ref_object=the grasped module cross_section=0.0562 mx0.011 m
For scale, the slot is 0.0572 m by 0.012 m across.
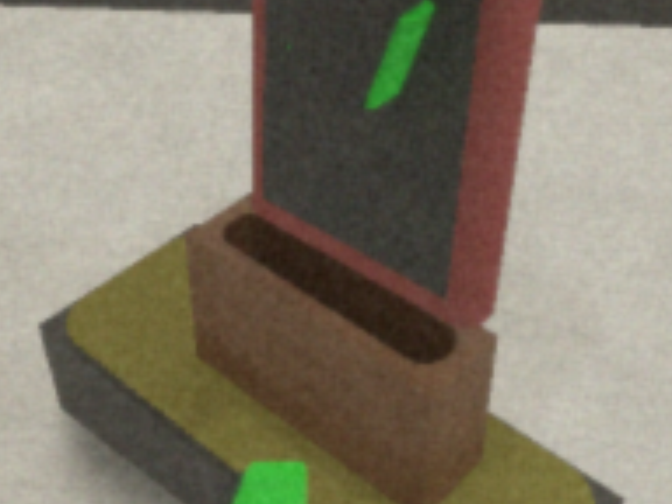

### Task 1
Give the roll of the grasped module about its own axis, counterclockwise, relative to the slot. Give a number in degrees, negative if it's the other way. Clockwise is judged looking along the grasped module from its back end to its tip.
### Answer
0

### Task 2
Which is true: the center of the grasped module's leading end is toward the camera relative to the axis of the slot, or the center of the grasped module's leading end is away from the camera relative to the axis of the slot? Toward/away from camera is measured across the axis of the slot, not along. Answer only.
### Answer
Toward

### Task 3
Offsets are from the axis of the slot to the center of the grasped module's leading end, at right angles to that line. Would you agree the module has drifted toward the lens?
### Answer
Yes

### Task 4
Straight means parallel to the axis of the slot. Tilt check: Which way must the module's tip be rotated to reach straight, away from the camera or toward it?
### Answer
The tip must be rotated 5° away from the camera.

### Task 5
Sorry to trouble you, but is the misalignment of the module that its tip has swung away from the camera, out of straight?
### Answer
No

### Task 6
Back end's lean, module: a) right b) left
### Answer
a

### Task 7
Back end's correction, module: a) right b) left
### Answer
b

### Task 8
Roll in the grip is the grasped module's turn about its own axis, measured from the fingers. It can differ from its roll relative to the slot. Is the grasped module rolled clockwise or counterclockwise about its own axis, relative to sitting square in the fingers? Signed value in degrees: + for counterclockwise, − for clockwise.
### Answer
-5

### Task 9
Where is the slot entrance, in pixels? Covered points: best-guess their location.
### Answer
(333, 282)

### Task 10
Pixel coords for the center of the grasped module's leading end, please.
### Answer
(366, 255)

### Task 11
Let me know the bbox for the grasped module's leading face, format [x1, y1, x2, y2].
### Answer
[255, 195, 491, 325]

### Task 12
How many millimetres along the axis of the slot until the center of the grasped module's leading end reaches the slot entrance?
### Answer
9.1 mm

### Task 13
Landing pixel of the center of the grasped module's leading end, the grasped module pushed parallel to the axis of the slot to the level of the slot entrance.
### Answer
(365, 289)

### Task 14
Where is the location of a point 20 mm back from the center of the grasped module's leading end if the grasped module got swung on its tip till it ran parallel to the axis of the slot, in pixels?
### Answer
(368, 172)
